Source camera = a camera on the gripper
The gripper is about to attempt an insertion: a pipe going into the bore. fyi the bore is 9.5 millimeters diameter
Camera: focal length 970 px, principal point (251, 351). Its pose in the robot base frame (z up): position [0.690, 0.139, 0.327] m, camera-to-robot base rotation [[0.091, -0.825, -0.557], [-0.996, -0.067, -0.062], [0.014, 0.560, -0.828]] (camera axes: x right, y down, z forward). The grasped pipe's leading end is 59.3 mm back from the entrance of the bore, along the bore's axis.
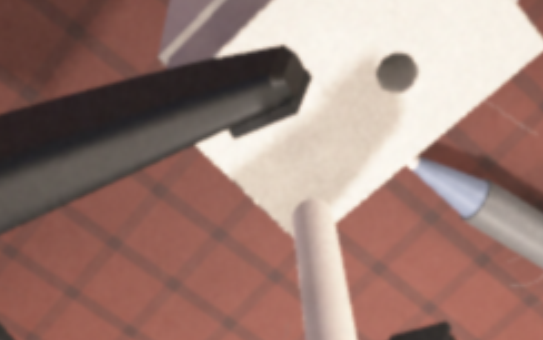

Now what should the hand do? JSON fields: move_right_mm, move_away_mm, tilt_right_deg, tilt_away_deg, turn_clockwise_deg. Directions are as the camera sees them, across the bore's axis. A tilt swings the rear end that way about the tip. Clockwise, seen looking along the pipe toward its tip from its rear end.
{"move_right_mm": 24.4, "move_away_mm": 0.1, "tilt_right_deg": 0, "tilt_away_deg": 0, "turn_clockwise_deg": 0}
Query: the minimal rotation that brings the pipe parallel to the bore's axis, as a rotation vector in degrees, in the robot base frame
[0, 0, 0]
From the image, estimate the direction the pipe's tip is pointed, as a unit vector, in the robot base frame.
[0.00, 0.00, -1.00]
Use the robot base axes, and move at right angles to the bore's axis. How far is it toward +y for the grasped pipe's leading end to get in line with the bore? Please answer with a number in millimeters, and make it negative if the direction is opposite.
-22
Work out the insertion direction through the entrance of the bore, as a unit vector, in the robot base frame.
[0.00, 0.00, -1.00]
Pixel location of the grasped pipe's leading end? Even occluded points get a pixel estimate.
(312, 217)
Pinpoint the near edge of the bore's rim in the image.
(392, 53)
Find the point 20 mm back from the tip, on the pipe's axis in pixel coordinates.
(320, 270)
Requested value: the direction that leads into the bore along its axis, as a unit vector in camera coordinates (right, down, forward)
[-0.01, -0.56, 0.83]
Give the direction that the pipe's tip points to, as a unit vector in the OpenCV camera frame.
[-0.01, -0.56, 0.83]
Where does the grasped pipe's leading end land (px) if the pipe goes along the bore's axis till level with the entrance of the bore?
(295, 105)
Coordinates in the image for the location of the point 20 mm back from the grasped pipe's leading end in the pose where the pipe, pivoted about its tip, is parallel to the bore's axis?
(320, 270)
